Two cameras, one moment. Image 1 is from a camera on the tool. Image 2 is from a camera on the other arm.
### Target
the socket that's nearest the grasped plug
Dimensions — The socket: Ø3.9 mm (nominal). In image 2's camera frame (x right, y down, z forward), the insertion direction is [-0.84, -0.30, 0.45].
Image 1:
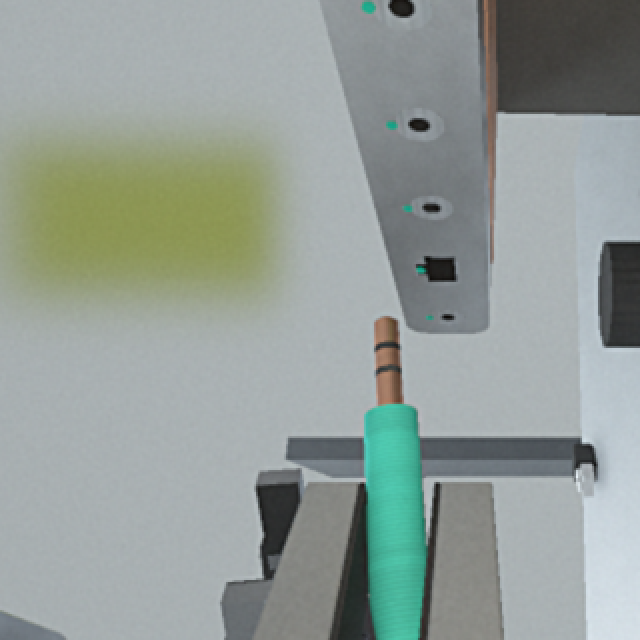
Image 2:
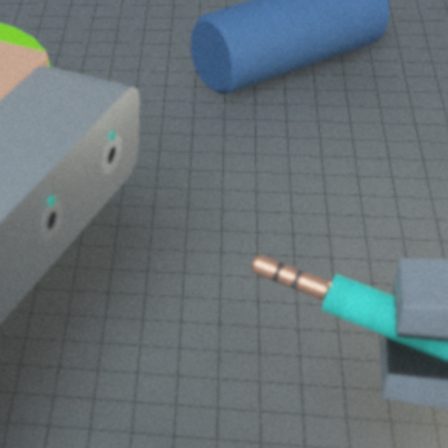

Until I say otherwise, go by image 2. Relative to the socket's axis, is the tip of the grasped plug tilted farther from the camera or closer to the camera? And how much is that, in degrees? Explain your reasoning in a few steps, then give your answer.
If it were straight, the grasped plug would be seen about 76° from end-on
It's seen about 84° from end-on
Its rear end leans 84 - 76 = 8° farther from the camera, so its tip points closer to the camera
Answer: Closer, 8 degrees

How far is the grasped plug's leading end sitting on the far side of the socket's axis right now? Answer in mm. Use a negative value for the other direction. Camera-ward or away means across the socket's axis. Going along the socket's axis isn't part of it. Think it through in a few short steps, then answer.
Image 2: tip at (253, 262), socket at (51, 220)
Image 1: tip at (386, 320), socket at (419, 124)
Let g be the gap along the axis, d the offset away from image 2's camera, and s the offset downward in image 2
s ≈ -3.7 mm
In image 2 it looks 37.0 mm out along the axis: 0.91 g + 0.41 d = 37.0
In image 1 it looks 27.5 mm out along the axis: 0.76 g - 0.55 d + 0.35 s = 27.5
Solving: g = 39.6 mm, d = 2.4 mm
Answer: +2.4

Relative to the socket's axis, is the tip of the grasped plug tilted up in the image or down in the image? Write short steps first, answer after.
Tip at (253, 262)
20 mm back along its center line: (362, 305)
If it were straight, that would be at (364, 296)
The difference has a component of 9.0 px down in the image
At about 5.79 px/mm, that's 9.0 / 5.79 = 1.6 mm
Its rear end leans asin(1.6 / 20) = 5° that way, so its tip points up in the image
Answer: Up
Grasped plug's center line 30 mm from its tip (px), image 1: (397, 542)
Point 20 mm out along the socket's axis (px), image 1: (410, 220)
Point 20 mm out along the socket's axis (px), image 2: (144, 249)
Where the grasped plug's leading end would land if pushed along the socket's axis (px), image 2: (61, 203)
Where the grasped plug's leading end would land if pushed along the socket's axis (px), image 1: (409, 108)

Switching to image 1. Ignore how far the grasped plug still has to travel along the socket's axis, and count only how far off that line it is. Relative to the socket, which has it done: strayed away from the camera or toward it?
toward

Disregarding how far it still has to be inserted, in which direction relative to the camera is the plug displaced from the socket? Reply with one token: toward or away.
toward

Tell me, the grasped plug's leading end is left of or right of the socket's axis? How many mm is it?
Left, 2.0 mm

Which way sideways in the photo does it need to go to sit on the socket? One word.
right
